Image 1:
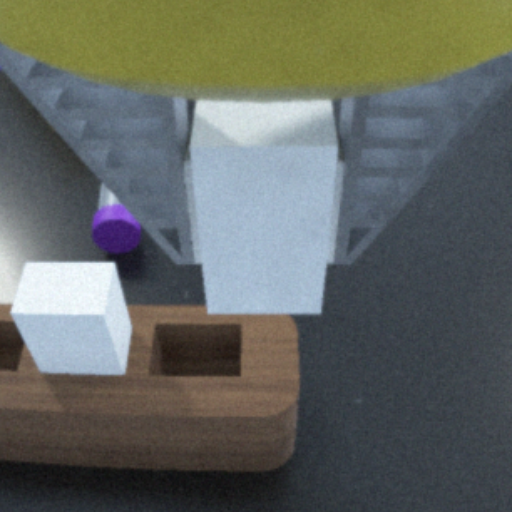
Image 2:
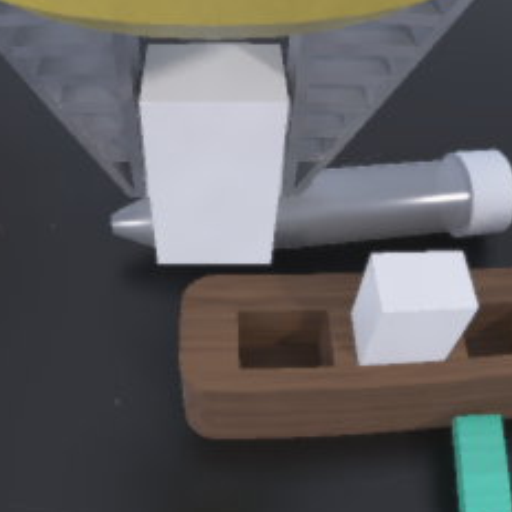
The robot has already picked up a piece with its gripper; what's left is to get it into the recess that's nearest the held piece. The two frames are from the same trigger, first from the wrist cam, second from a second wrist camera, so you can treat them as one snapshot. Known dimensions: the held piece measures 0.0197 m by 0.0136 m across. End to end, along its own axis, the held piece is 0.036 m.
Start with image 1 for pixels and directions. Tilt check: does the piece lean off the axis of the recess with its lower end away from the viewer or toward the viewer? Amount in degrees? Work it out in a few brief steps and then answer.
If it were straight, the piece would be seen about 40° from end-on
It's seen about 40° from end-on
Its back end leans 40 - 40 = 0°
Final answer: 0°

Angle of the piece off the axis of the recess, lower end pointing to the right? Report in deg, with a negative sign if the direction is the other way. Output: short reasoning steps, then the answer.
Lower end at (264, 283)
30 mm back along its center line: (263, 152)
If it were straight, that would be at (263, 152)
The difference has a component of 0.0 px to the right
At about 6.78 px/mm, that's 0.0 / 6.78 = 0.0 mm
Its back end leans asin(0.0 / 30) = 0° that way
Final answer: 0

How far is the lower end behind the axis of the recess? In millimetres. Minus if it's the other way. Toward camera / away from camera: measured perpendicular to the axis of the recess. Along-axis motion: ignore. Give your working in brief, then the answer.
Image 1: lower end at (264, 283), recess at (196, 349)
Image 2: lower end at (214, 233), recess at (285, 338)
Let g be the gap along the axis, d the offset away from image 1's camera, and s the offset to the right in image 1
s ≈ 14.7 mm
In image 1 it looks 9.8 mm out along the axis: 0.56 g + 0.82 d - 0.08 s = 9.8
In image 2 it looks 16.2 mm out along the axis: 0.48 g - 0.83 d - 0.29 s = 16.2
Solving: g = 30.2 mm, d = -7.2 mm
Final answer: -7.2

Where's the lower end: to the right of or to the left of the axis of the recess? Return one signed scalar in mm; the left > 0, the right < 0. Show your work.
Lower end at (264, 283), recess at (196, 349)
Gap along the axis ≈ 29.9 mm
Pushed straight in, it lands at (264, 371)
Its miss has a component of 66.3 px to the right
Scale that way ≈ 4.53 px/mm
Offset = 66.3 / 4.53 = 14.6 mm
Final answer: -14.6

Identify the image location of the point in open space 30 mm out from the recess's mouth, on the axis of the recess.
(182, 260)

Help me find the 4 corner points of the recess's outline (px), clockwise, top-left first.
(154, 323), (242, 324), (240, 376), (148, 375)

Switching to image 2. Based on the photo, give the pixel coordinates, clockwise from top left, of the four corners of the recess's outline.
(237, 311), (327, 309), (334, 366), (239, 369)

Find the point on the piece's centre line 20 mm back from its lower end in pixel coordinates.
(214, 155)

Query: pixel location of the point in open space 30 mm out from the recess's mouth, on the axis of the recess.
(300, 258)

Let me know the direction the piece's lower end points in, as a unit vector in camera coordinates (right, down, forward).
[-0.01, 0.67, 0.74]

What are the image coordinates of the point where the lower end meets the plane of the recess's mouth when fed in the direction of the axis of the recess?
(214, 317)
